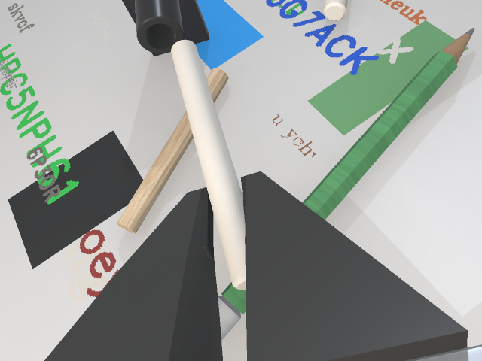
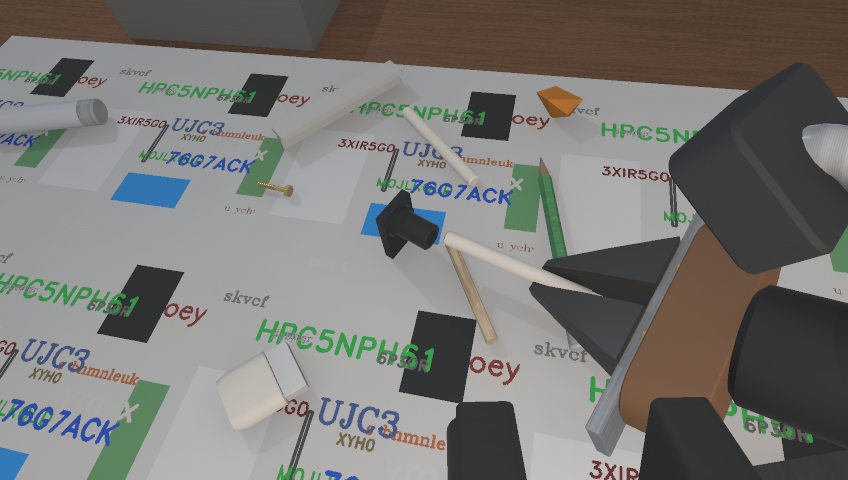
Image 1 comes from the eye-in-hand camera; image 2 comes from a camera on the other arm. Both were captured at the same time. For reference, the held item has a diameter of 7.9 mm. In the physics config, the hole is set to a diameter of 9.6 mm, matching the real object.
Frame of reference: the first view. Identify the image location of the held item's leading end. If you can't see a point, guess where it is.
(183, 48)
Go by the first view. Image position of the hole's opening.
(160, 36)
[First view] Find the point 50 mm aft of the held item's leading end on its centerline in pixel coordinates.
(221, 182)
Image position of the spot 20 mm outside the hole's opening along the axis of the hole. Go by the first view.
(165, 84)
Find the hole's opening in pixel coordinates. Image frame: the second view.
(431, 237)
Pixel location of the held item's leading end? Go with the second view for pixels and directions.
(446, 237)
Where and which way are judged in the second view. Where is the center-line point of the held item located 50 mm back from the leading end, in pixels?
(536, 275)
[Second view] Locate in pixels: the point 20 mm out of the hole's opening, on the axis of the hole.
(464, 255)
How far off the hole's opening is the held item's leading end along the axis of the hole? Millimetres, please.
5 mm
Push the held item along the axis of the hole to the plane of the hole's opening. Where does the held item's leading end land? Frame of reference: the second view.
(438, 232)
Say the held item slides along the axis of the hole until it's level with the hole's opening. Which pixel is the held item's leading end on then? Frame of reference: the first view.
(181, 38)
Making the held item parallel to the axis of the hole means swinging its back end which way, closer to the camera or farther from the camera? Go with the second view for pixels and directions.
closer
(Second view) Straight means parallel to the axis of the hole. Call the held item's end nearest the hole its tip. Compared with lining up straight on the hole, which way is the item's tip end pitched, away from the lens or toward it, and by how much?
Toward the lens, 3°
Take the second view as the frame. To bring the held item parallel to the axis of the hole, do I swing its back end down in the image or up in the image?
down
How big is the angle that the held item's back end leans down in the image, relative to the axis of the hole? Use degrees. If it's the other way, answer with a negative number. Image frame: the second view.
-5
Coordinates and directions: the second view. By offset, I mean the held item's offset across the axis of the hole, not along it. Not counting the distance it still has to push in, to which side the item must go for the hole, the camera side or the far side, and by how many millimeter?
To the camera side, 5 mm.
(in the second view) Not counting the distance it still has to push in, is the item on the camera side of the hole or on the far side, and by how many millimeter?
On the far side, 5 mm.
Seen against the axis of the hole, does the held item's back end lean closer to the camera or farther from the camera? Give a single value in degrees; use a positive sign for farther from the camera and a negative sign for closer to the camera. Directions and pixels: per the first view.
-2
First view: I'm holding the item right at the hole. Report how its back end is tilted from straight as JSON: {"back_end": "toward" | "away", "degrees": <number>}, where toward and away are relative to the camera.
{"back_end": "toward", "degrees": 2}
